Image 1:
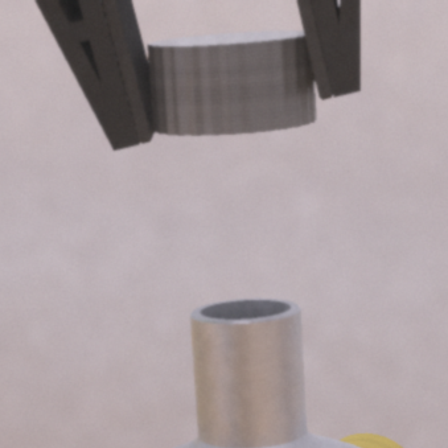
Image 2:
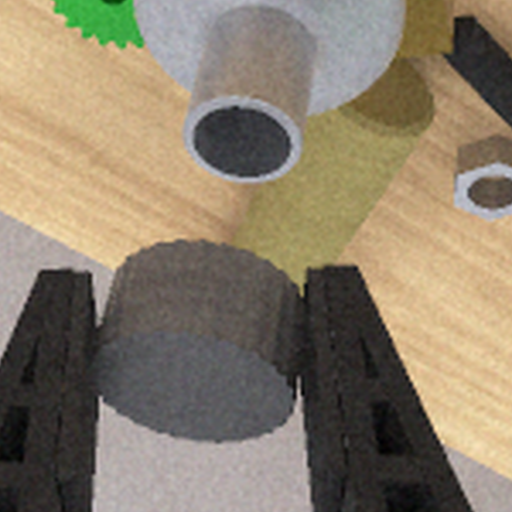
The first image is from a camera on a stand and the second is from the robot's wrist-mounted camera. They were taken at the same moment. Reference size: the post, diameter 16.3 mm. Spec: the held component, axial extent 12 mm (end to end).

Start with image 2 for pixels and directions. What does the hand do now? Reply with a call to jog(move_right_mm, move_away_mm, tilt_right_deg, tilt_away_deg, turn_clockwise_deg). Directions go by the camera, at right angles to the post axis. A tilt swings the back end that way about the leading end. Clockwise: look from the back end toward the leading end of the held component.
jog(0.1, 0.7, 0, 0, 0)
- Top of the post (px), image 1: (245, 309)
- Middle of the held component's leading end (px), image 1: (234, 125)
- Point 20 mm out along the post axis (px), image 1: (237, 173)
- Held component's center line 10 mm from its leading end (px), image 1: (230, 54)
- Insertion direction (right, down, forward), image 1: [0.08, 0.97, 0.25]
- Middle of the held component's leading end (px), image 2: (208, 302)
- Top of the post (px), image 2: (241, 143)
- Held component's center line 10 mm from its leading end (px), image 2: (194, 374)
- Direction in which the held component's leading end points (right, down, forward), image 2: [0.16, -0.79, 0.60]
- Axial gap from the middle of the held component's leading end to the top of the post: 27.1 mm
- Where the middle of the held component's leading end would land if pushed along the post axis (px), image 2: (241, 139)
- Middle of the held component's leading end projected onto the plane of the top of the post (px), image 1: (245, 310)
